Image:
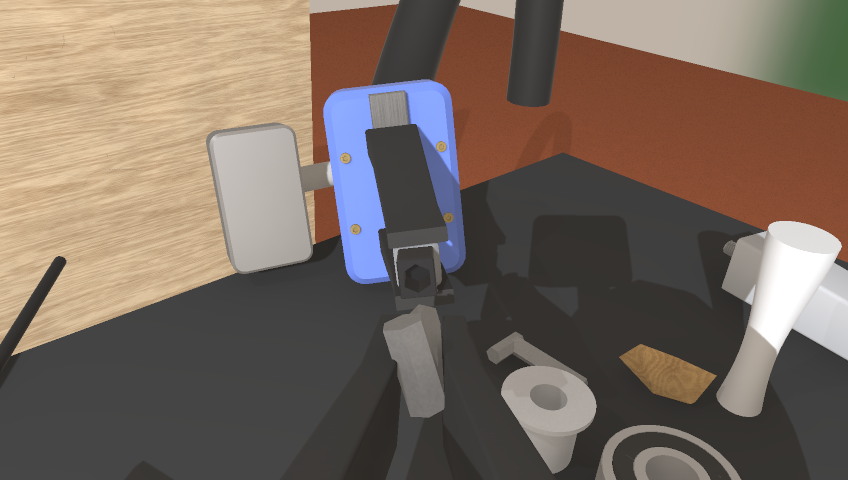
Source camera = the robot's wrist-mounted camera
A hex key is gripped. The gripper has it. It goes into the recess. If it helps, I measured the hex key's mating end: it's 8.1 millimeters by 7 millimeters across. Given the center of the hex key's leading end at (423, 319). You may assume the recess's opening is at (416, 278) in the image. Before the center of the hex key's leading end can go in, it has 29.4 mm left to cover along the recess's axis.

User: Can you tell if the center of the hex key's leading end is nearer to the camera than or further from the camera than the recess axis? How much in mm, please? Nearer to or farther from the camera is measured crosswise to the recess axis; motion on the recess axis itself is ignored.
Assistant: Nearer, 0.4 mm
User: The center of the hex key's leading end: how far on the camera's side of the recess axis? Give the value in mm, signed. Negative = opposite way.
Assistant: 0.4
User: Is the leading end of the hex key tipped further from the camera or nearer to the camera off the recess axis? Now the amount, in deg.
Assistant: Further, 4°
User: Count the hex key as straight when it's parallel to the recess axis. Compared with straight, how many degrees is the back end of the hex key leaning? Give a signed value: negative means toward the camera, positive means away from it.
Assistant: -4°
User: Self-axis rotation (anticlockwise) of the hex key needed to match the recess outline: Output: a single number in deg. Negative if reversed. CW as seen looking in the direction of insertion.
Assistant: -10
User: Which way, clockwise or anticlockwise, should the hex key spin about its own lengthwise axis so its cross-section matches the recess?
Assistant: Clockwise
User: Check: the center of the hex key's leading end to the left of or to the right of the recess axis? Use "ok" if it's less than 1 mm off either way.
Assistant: Right
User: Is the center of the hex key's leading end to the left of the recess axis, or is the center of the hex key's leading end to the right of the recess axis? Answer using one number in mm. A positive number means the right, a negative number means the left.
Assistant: 2.1
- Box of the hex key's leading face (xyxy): [410, 306, 437, 332]
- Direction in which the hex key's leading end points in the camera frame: [0.00, -0.21, 0.98]
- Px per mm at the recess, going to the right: 3.5
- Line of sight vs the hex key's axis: 19°
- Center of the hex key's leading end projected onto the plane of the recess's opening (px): (424, 277)
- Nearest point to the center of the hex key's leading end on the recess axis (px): (415, 320)
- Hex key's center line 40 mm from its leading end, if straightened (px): (422, 407)
